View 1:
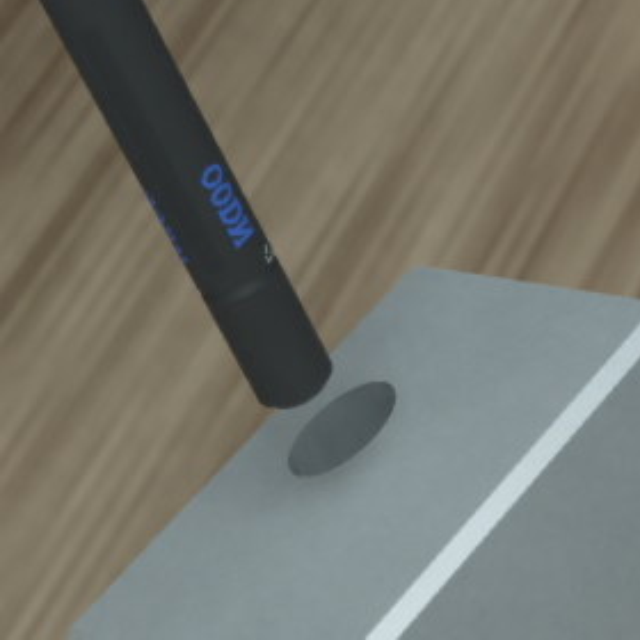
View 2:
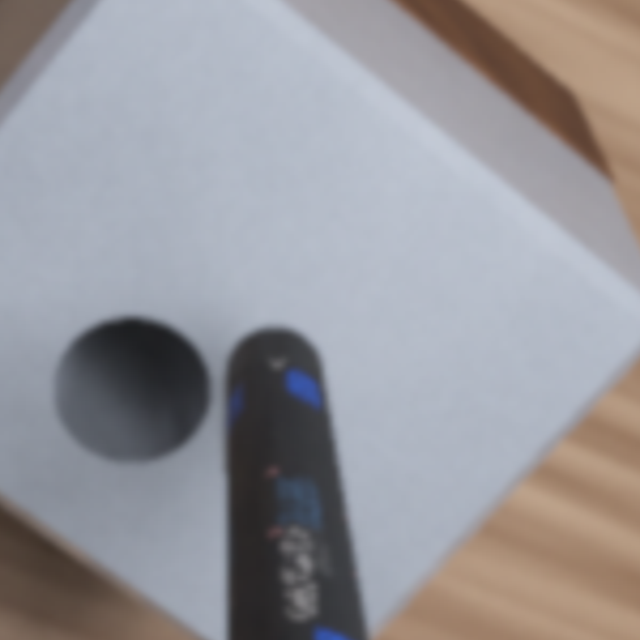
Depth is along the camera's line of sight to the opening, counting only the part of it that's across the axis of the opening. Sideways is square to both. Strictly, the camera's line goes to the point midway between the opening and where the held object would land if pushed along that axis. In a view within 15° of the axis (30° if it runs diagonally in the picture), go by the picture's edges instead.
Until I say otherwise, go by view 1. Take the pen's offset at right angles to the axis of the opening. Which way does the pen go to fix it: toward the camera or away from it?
Away from the camera, 13 mm.
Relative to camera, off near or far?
Near
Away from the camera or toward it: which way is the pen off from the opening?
toward
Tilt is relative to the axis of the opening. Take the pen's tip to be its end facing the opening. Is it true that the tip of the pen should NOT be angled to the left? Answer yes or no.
yes
